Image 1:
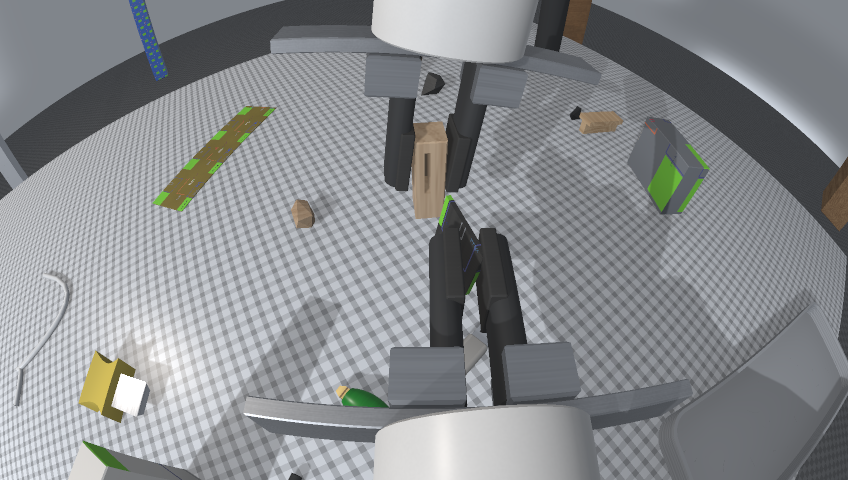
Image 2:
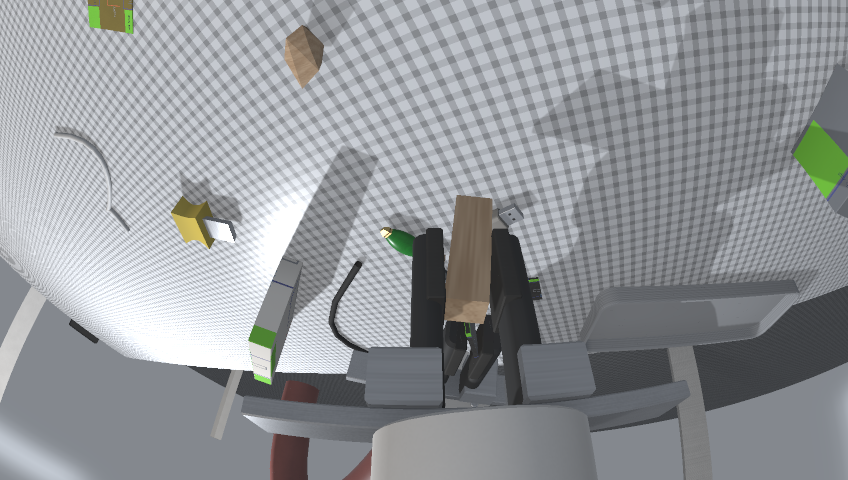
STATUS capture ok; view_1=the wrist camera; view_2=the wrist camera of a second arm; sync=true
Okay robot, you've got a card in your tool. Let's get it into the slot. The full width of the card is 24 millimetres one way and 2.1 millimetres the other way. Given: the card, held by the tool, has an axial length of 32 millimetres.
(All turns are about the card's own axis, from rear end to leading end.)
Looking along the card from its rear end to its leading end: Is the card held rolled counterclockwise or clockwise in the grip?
clockwise
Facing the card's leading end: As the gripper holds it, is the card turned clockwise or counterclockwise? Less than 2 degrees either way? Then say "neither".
counterclockwise
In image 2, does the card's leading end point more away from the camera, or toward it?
toward
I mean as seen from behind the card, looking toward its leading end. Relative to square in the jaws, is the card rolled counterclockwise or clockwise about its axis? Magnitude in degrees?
11 degrees clockwise
